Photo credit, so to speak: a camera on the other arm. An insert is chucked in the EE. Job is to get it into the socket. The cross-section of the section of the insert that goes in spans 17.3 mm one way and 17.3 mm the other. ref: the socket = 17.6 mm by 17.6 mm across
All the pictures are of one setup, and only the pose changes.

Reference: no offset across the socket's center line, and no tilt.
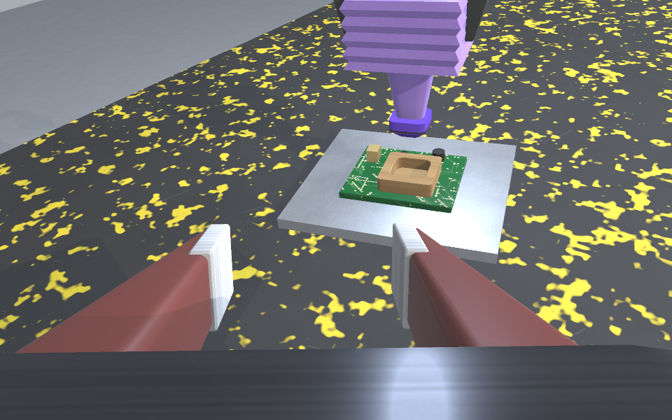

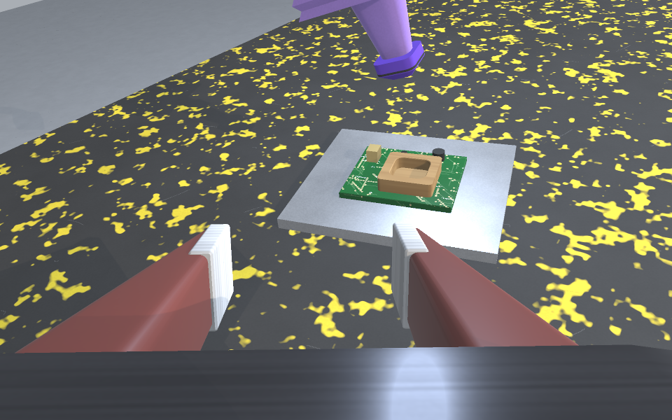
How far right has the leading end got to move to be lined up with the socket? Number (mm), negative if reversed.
+3
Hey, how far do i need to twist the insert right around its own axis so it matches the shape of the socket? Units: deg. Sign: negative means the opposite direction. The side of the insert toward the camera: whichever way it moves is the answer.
+6
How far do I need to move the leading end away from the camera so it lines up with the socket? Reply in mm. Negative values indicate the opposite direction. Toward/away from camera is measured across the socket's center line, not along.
+11

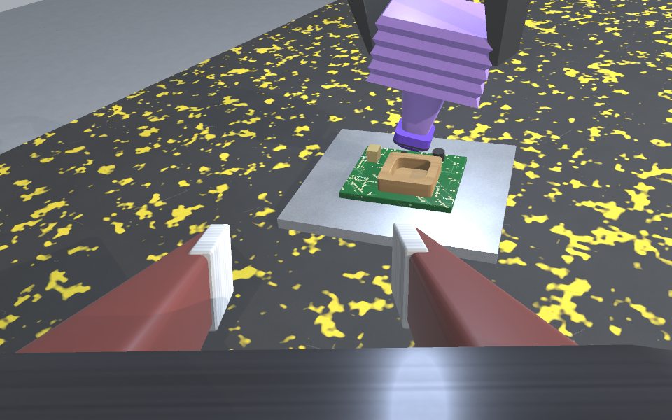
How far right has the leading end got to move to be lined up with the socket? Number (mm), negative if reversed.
-1
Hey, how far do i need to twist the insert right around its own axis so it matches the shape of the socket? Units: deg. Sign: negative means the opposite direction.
-3
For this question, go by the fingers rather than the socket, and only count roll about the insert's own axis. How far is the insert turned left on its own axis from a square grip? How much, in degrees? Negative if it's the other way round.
-29
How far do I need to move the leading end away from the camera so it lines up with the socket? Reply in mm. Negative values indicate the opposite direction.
-2

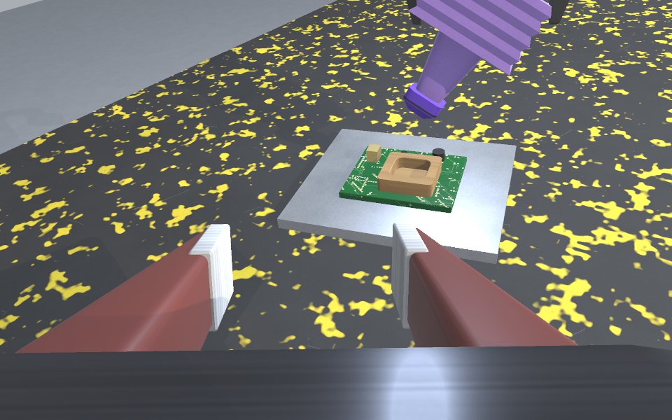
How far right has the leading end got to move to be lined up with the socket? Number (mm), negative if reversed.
-3
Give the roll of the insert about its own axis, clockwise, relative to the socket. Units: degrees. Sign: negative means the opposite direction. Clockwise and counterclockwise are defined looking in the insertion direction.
+3

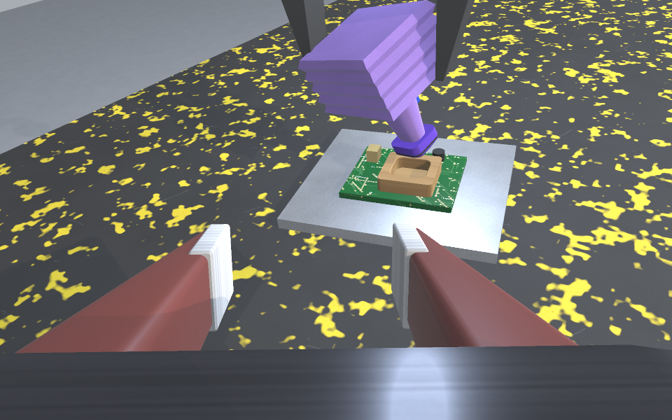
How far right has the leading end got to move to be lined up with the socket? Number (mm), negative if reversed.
-4
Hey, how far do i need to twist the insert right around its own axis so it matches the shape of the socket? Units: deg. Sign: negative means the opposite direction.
+29
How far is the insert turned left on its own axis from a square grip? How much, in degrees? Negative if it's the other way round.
+22
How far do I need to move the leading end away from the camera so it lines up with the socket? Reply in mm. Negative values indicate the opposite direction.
0

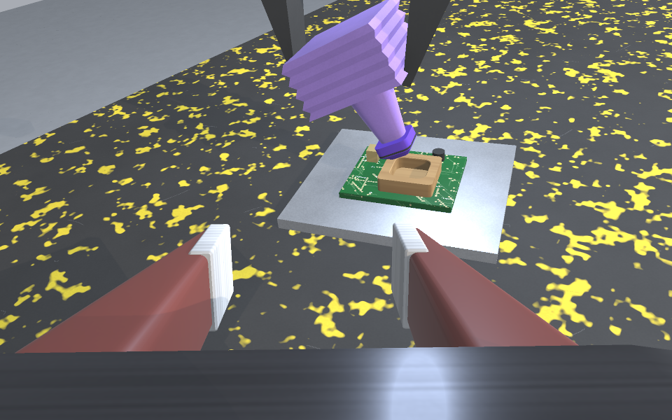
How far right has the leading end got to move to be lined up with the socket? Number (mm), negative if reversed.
+4
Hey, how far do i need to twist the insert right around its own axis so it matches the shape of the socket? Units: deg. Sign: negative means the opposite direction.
-1
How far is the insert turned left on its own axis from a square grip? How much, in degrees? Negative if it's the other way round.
+1
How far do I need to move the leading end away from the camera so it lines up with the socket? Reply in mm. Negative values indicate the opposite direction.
-1

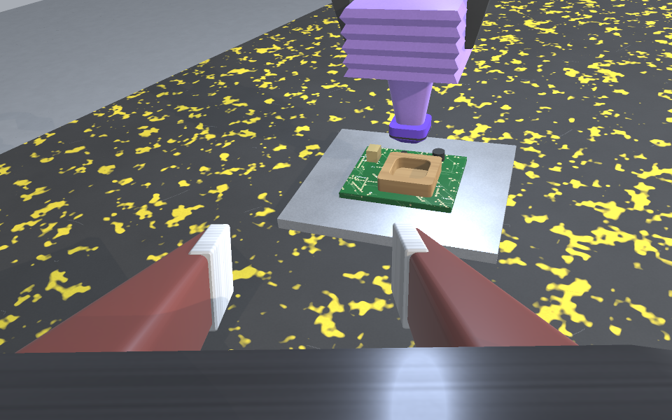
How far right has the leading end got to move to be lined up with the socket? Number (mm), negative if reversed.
0
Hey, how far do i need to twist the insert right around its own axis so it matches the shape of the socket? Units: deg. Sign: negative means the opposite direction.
0
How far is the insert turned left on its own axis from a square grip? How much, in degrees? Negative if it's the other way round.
0
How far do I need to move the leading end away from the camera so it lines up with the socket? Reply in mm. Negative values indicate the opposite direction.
0
